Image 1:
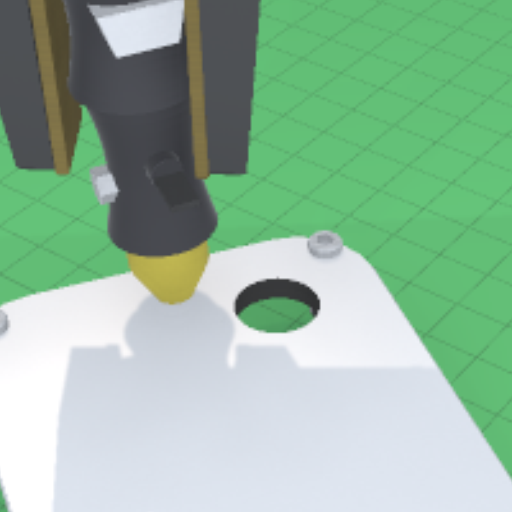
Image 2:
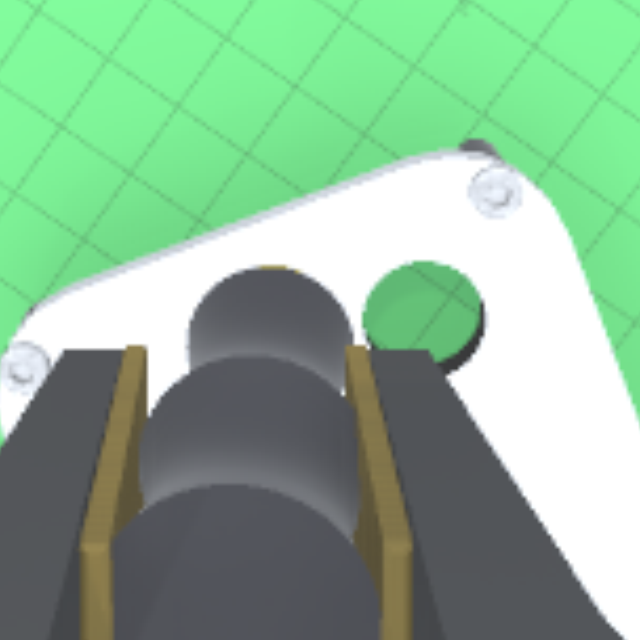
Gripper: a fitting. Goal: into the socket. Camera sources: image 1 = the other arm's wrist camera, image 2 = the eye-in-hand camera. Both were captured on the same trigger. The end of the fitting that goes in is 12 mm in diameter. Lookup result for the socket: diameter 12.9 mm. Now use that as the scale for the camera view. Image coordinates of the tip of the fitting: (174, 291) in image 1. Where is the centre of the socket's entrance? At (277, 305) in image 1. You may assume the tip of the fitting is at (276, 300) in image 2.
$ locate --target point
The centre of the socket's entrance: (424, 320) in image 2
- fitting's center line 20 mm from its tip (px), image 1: (154, 177)
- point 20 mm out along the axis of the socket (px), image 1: (272, 191)
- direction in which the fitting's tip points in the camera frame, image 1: [0.04, 0.65, 0.76]
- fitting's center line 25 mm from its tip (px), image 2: (262, 408)
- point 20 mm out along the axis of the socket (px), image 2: (450, 406)
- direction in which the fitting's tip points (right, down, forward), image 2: [0.07, -0.13, 0.99]
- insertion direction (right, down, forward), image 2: [0.02, -0.13, 0.99]
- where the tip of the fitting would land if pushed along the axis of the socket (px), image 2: (276, 298)
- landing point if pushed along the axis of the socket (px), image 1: (175, 294)
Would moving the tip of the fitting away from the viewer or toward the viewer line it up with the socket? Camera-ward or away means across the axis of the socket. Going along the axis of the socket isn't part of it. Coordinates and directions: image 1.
toward
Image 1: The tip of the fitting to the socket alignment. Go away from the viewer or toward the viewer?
toward
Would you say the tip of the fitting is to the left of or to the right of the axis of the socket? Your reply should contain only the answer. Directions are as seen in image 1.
left
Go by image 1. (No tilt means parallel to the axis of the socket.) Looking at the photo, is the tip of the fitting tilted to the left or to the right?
To the right.
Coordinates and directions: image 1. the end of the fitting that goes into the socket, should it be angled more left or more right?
left
